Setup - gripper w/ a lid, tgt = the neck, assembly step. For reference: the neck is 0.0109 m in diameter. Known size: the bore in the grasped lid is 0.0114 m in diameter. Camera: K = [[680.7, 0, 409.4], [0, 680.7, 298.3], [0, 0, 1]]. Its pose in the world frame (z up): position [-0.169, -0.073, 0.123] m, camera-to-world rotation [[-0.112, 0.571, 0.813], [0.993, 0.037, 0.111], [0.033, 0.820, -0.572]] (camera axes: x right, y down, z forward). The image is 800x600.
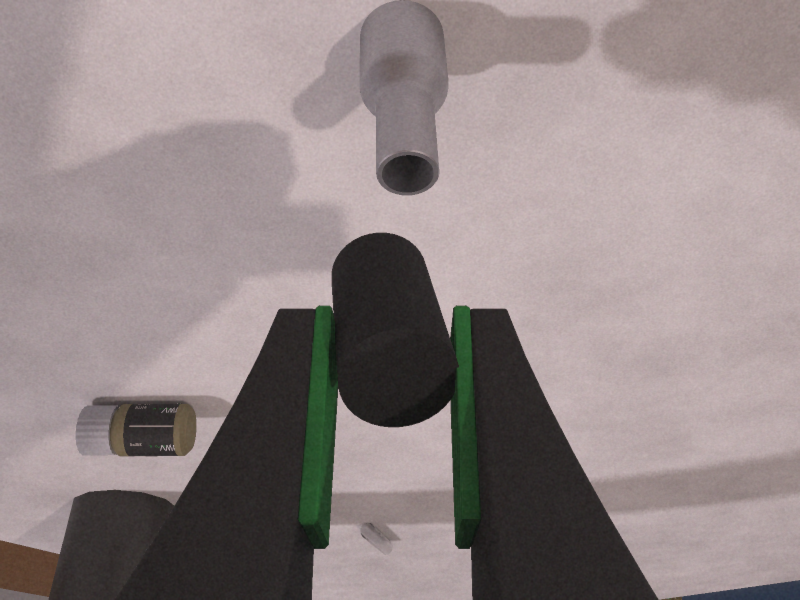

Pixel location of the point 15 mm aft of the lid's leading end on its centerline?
(389, 326)

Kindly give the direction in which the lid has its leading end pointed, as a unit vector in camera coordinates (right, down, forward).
[-0.13, -0.50, 0.86]

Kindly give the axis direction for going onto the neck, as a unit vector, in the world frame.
[0.00, 0.00, -1.00]

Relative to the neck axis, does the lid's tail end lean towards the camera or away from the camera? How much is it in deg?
25° towards

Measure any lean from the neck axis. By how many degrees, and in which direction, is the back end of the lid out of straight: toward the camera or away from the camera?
25°, toward the camera

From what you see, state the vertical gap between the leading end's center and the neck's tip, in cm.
2.11

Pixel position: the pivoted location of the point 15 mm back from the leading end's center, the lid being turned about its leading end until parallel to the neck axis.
(379, 359)

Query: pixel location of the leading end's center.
(379, 275)

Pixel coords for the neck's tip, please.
(407, 174)

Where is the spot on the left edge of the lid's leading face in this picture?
(331, 278)

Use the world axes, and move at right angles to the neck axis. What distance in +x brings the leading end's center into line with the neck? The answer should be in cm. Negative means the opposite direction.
-0.12

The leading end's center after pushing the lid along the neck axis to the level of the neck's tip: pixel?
(378, 177)

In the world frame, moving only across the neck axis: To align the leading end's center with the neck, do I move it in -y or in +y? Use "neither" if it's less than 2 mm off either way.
+y

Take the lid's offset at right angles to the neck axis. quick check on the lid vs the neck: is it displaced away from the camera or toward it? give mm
away from the camera, 0.6 mm

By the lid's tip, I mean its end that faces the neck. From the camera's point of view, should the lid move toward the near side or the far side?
Toward the near side.

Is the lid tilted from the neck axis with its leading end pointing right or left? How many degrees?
6° left

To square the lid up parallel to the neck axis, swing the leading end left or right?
Right

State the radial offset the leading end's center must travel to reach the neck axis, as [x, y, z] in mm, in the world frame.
[-1.2, 5.0, 0.0]
